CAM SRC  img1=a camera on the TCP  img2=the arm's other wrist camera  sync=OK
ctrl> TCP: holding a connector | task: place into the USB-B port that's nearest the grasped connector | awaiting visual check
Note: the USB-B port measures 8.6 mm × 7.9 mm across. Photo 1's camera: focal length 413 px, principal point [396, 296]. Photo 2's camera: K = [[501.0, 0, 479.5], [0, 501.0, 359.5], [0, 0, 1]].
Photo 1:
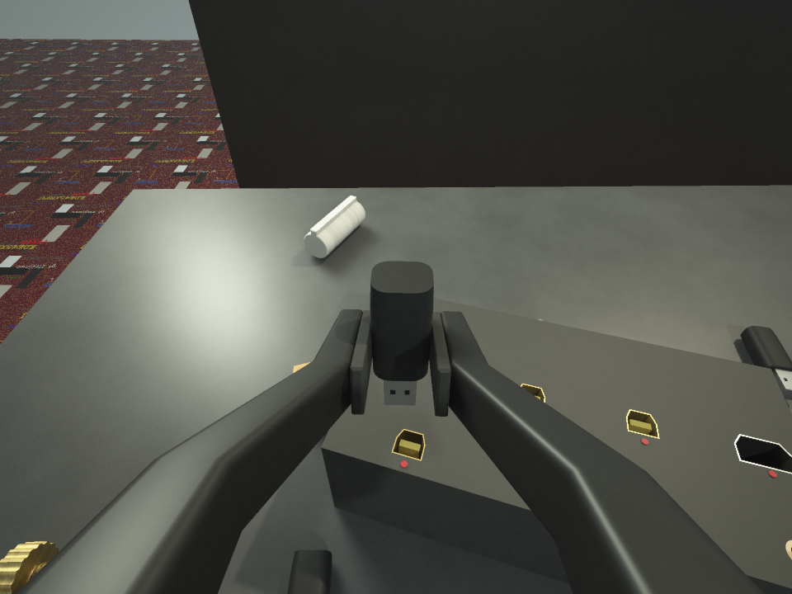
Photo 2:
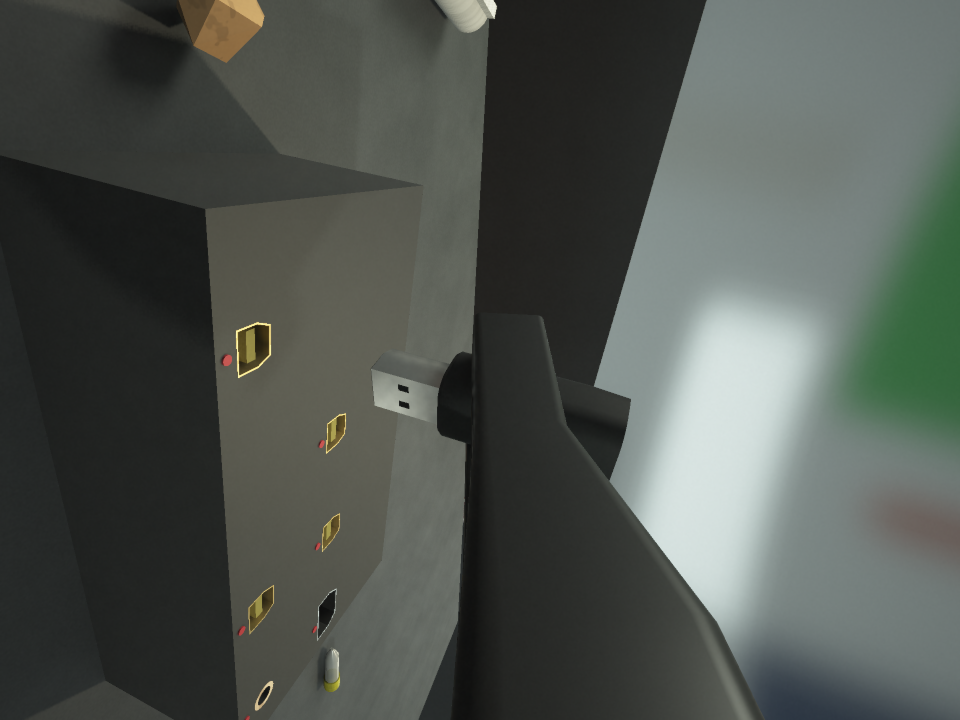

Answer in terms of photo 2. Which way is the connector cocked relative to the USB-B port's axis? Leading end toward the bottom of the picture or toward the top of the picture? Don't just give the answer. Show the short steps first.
Leading end at [382, 373]
30 mm back along its center line: [558, 424]
If it were straight, that would be at [556, 430]
The difference has a component of 6.5 px toward the top of the picture
At about 6.56 px/mm, that's 6.5 / 6.56 = 1.0 mm
Its rear end leans asin(1.0 / 30) = 2° that way, so its leading end points toward the bottom of the picture
=> down
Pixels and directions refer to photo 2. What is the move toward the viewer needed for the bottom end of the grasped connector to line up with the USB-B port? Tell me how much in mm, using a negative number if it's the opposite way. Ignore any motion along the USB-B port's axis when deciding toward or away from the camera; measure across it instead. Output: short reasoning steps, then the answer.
Photo 2: leading end at [382, 373], USB-B port at [254, 347]
Photo 1: leading end at [399, 393], USB-B port at [409, 443]
Let g be the gap along the axis, d the offset away from photo 2's camera, and s the offset downward in photo 2
s ≈ -2.5 mm
In photo 2 it looks 19.7 mm out along the axis: 0.8 g + 0.6 d + 0.01 s = 19.7
In photo 1 it looks -3.6 mm across the axis (right is positive): 0.68 d + 0.74 s = -3.6
Solving: g = 26.6 mm, d = -2.6 mm
=> -2.6
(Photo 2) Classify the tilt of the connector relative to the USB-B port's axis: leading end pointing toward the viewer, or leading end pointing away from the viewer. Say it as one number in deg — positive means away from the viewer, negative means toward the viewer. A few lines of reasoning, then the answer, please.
If it were straight, the connector would be seen about 66° from end-on
It's seen about 67° from end-on
Its rear end leans 67 - 66 = 1° away from the viewer, so its leading end points toward the viewer
=> -1
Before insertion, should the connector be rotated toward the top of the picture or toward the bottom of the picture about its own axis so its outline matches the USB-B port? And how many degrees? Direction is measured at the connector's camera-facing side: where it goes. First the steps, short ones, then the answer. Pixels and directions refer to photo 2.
Across its leading end, its midline runs from [380, 354] to [383, 391]
Matched to the USB-B port, that would run from [383, 351] to [380, 394]
So it's rolled about 15° toward the bottom of the picture
=> 15° up
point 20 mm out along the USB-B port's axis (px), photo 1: [412, 408]
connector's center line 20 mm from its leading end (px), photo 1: [400, 341]
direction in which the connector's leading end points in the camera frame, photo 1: [-0.01, 0.75, 0.66]
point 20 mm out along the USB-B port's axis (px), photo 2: [349, 378]
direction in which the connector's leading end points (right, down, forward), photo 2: [-0.94, -0.25, 0.21]
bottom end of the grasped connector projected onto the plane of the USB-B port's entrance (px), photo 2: [250, 330]
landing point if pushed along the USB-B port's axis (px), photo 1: [398, 443]
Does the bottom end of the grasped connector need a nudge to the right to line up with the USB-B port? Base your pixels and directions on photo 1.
yes
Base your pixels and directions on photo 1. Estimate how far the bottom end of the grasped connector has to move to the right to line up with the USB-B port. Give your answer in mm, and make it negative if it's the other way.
3.6
